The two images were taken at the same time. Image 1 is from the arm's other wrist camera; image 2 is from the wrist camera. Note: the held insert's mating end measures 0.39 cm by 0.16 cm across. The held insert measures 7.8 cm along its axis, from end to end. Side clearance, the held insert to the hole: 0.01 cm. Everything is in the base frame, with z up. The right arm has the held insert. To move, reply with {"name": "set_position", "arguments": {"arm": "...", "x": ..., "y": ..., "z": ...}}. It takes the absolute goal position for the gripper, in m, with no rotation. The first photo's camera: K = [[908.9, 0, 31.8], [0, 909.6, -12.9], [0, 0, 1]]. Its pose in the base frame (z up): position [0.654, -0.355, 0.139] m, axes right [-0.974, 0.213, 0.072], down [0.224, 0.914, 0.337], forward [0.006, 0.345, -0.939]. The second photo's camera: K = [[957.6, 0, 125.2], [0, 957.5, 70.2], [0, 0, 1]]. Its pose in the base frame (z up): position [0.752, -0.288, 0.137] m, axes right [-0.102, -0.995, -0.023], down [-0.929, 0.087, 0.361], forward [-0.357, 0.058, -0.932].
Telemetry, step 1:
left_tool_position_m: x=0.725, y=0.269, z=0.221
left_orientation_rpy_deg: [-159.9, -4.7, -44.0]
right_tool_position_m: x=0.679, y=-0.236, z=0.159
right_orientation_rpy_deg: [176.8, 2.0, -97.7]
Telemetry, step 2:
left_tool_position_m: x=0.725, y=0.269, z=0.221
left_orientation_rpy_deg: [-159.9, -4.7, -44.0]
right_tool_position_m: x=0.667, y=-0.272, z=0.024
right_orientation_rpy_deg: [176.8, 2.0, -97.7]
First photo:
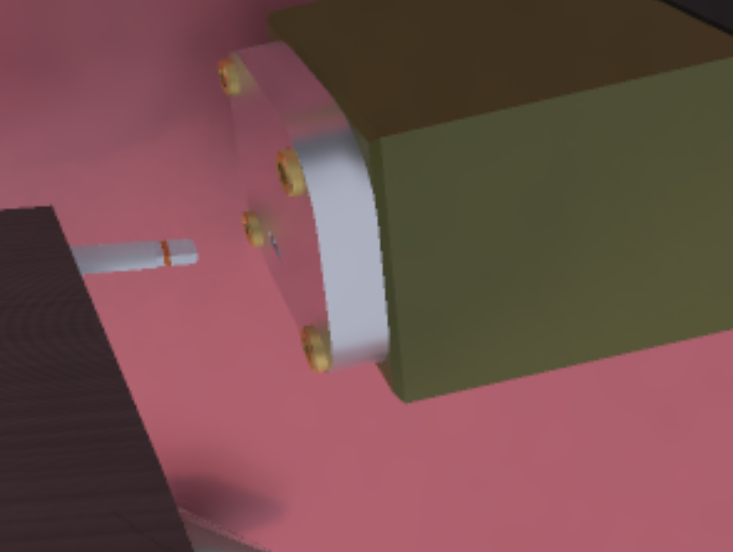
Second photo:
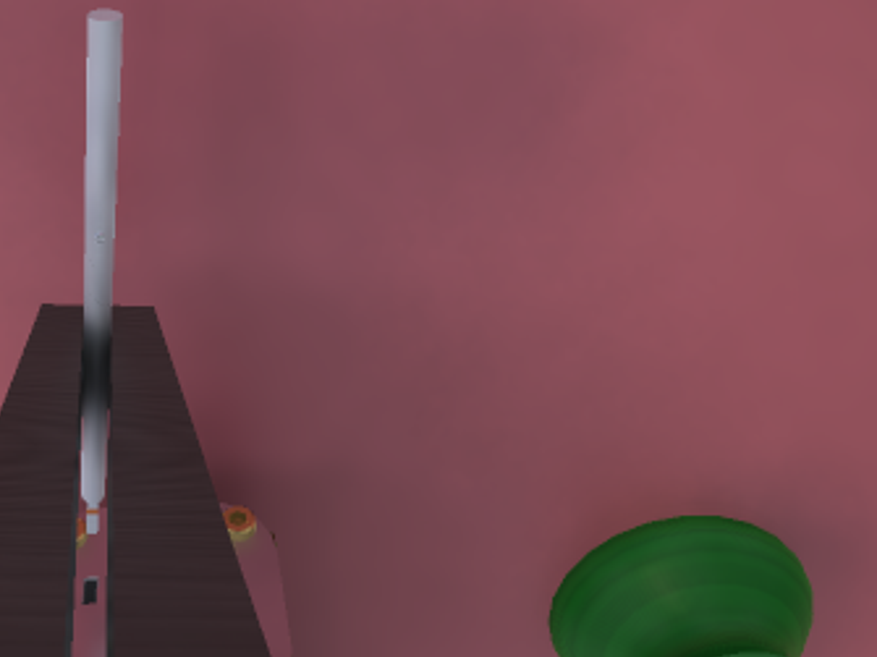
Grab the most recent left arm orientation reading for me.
[-159.9, -4.7, -44.0]
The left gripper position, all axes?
x=0.725, y=0.269, z=0.221
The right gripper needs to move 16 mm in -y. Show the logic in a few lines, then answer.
Now at x=0.667, y=-0.272, z=0.024
Move by x=0.000, y=-0.016, z=0.000
x: 0.667 + 0.000 = 0.667
y: -0.272 - 0.016 = -0.288
z: 0.024 + 0.000 = 0.024
Final answer: {"name": "set_position", "arguments": {"arm": "right", "x": 0.667, "y": -0.288, "z": 0.024}}
